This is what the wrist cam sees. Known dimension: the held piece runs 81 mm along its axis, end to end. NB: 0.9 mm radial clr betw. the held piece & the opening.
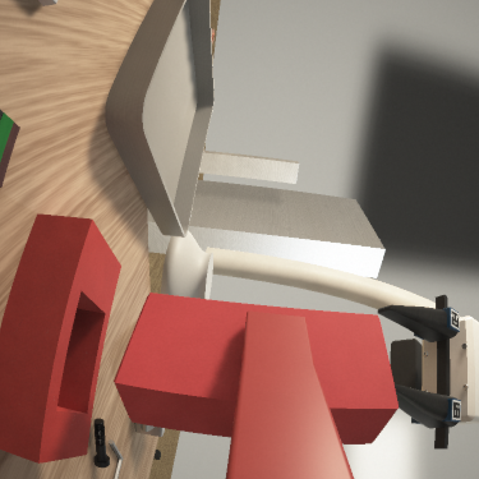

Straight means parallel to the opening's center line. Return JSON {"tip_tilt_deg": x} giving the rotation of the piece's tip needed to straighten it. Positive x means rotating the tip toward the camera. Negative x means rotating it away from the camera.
{"tip_tilt_deg": 2.1}
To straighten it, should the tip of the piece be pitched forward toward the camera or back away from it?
The tip should be pitched forward toward the camera.
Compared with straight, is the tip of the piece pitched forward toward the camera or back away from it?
The tip is pitched back away from the camera.
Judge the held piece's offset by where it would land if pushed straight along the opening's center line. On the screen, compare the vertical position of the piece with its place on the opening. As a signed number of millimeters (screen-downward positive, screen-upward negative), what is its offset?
-3.6 mm
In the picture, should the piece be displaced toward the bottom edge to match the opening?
Yes
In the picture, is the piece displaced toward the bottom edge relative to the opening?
No
